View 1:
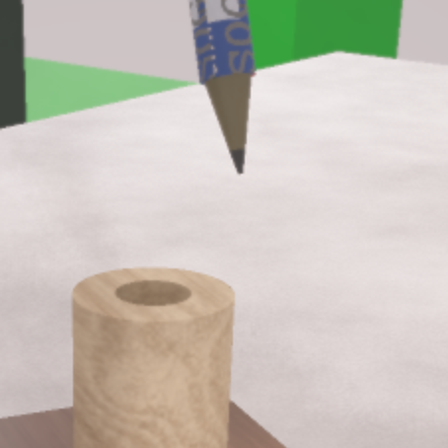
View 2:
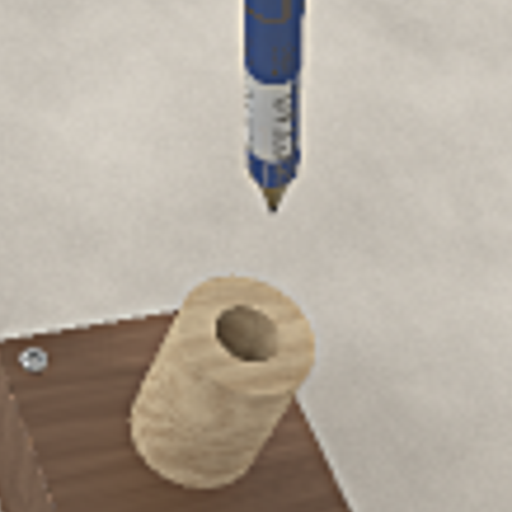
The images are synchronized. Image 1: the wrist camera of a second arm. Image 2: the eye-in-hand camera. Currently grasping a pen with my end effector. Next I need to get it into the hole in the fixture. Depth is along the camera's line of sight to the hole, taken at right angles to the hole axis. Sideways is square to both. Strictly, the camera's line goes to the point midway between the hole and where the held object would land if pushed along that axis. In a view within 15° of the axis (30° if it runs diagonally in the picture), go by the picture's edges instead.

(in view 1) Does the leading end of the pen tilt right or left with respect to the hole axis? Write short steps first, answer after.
Leading end at (240, 173)
10 mm back along its center line: (229, 94)
If it were straight, that would be at (244, 93)
The difference has a component of 13.9 px left
At about 7.95 px/mm, that's 13.9 / 7.95 = 1.7 mm
Its rear end leans asin(1.7 / 10) = 10° that way, so its leading end points right
So: right

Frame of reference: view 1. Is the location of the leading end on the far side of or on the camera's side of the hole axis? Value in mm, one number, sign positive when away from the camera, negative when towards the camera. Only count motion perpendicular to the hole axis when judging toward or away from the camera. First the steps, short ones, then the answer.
View 1: leading end at (240, 173), hole at (153, 292)
View 2: leading end at (273, 211), hole at (248, 333)
Let g be the gap along the axis, d the offset away from view 1's camera, and s the offset to the right in view 1
s ≈ 10.9 mm
In view 1 it looks 15.3 mm out along the axis: 0.94 g + 0.33 d - 0.01 s = 15.3
In view 2 it looks -5.5 mm across the axis (right is positive): -0.93 d - 0.37 s = -5.5
Solving: g = 15.8 mm, d = 1.6 mm
So: 1.6

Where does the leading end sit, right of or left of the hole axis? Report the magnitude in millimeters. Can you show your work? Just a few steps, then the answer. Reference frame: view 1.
Leading end at (240, 173), hole at (153, 292)
Gap along the axis ≈ 15.7 mm
Pushed straight in, it lands at (234, 290)
Its miss has a component of 81.1 px right
Scale that way ≈ 7.45 px/mm
Offset = 81.1 / 7.45 = 10.9 mm
So: right, 10.9 mm

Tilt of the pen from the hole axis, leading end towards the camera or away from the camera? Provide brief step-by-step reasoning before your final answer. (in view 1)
If it were straight, the pen would be seen about 76° from end-on
It's seen about 95° from end-on
Its rear end leans 95 - 76 = 19° away from the camera, so its leading end points towards the camera
So: towards
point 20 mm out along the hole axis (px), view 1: (156, 141)
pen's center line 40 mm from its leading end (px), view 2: (273, 37)
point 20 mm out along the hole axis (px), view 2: (293, 253)
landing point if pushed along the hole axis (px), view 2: (239, 275)

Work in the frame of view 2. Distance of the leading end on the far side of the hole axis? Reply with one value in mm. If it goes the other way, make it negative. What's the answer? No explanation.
9.6

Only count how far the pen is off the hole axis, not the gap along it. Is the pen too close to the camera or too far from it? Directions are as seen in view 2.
Too far
